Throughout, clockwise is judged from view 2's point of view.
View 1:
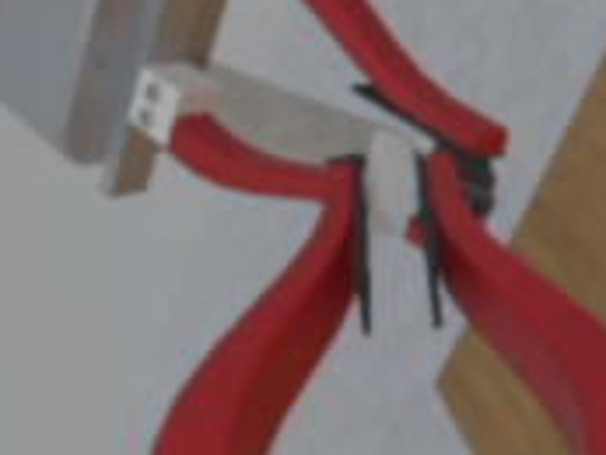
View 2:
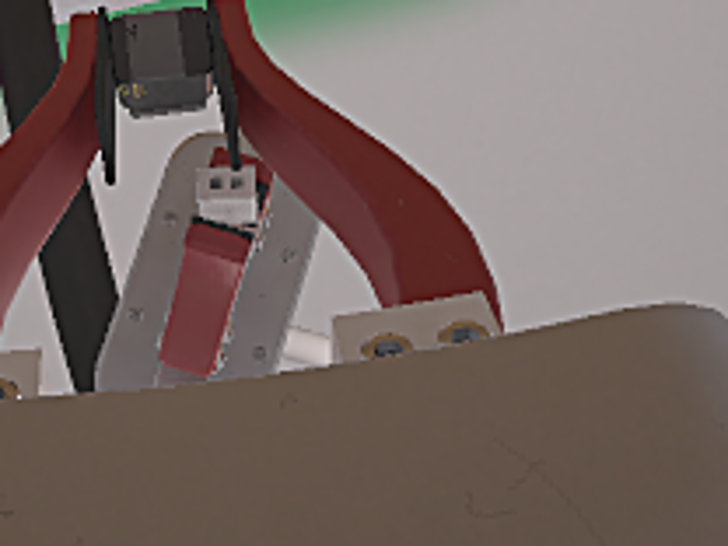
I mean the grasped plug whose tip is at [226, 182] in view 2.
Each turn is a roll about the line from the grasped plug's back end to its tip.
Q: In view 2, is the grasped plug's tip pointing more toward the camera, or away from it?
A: Toward
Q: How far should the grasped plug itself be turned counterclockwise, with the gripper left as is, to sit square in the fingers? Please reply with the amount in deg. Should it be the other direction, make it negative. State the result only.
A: -19
